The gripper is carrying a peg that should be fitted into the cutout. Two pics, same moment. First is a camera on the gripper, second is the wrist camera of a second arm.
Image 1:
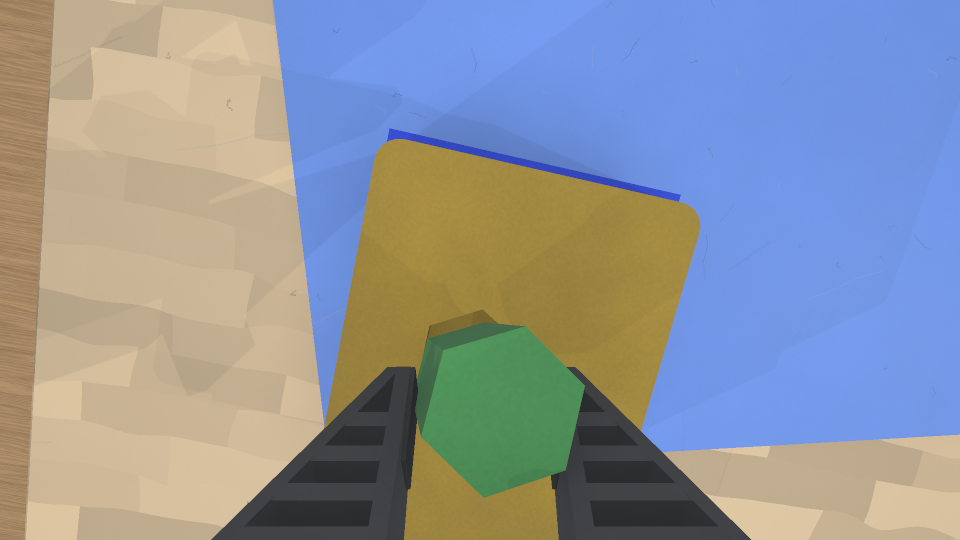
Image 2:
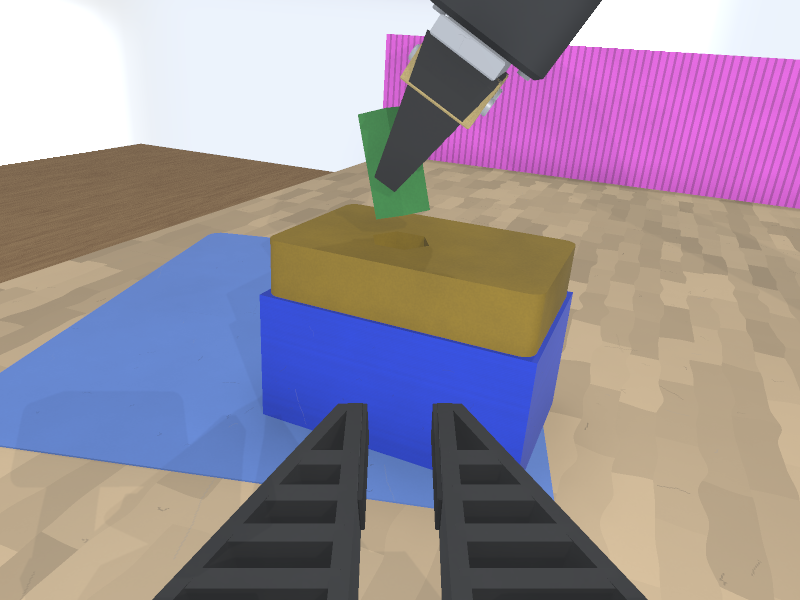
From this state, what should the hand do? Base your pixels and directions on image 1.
Swing the peg's tail end 8° left and 16° to the far side, pivoting on its tip. Twist it 3° counterclockwise, as seen from its tail end. Then guide it straight in.
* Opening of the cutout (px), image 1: (470,361)
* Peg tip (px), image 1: (469,379)
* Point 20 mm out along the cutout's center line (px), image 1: (468,396)
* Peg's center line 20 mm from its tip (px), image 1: (483,392)
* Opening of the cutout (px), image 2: (400,240)
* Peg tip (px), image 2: (402,213)
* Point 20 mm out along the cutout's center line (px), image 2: (403,192)
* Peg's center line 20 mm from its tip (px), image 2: (393,163)
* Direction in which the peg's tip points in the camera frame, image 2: [0.17, 0.97, 0.20]
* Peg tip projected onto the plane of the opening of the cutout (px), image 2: (400,240)
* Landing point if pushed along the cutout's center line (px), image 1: (470,361)
